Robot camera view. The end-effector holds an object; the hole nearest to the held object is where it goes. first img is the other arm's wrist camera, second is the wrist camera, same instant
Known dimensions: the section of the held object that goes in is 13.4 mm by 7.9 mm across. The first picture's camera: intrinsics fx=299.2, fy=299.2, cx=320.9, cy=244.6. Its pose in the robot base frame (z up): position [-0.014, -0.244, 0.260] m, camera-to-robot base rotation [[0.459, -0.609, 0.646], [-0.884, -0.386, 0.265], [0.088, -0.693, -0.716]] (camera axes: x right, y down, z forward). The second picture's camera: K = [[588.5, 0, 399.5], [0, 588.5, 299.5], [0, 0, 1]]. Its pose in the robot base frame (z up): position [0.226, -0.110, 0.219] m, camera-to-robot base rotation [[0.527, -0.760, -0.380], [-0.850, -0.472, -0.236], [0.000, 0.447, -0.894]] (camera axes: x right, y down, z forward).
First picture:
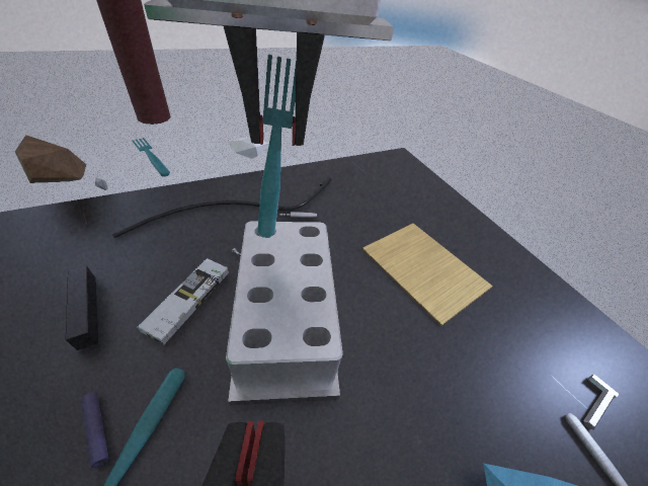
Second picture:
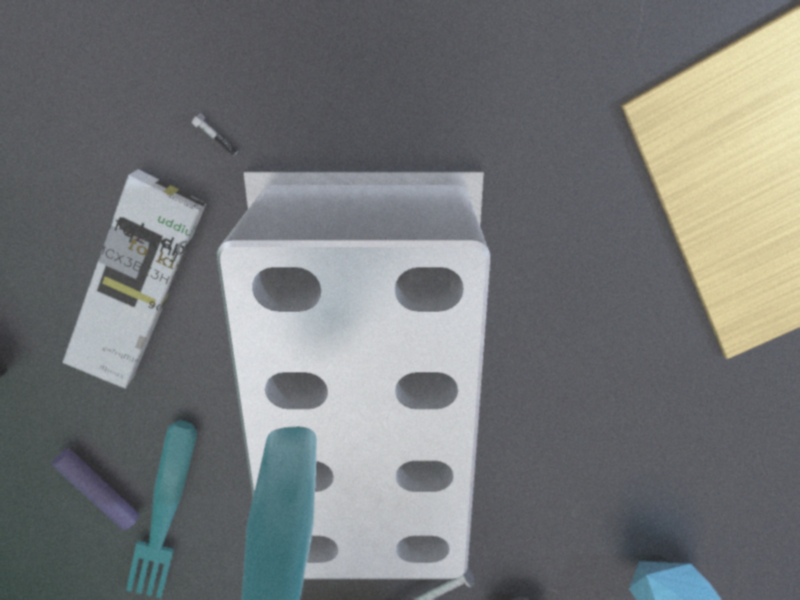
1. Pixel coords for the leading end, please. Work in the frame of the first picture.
(265, 236)
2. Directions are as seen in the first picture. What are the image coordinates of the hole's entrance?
(263, 259)
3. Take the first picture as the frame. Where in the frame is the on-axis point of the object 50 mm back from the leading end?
(272, 175)
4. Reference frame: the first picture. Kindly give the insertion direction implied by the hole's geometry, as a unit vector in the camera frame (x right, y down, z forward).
[-0.09, 0.69, 0.72]
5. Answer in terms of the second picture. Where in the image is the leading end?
(292, 434)
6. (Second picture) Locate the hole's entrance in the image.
(296, 391)
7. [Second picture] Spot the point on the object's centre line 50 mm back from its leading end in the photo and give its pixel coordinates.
(276, 552)
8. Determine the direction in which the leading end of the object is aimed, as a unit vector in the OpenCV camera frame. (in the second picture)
[-0.12, -0.23, 0.97]
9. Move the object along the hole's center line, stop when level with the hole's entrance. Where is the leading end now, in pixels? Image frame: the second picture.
(305, 382)
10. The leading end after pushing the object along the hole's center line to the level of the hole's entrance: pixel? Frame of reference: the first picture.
(267, 257)
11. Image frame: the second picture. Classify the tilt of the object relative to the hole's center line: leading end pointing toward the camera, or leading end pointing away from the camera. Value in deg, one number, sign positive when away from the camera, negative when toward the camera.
15
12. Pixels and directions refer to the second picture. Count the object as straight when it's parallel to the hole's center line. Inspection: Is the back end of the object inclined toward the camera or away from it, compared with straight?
The back end is inclined 15° toward the camera.
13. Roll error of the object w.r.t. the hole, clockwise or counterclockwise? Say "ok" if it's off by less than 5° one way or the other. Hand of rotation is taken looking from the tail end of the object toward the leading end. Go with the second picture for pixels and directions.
ok
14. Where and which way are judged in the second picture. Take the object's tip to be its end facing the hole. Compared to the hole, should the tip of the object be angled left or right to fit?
Right.
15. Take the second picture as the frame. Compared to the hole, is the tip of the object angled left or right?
Left.
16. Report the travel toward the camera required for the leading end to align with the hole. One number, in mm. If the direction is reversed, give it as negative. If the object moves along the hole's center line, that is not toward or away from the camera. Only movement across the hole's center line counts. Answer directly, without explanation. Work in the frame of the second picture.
-4.0
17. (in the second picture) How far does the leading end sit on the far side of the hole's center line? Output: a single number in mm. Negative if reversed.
-4.0
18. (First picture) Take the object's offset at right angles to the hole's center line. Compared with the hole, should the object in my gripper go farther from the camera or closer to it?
It should go closer to the camera.
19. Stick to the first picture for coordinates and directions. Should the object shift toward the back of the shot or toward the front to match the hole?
Toward the front
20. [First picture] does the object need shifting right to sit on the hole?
no
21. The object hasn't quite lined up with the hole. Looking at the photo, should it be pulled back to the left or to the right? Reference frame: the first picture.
It should be pulled back to the left.
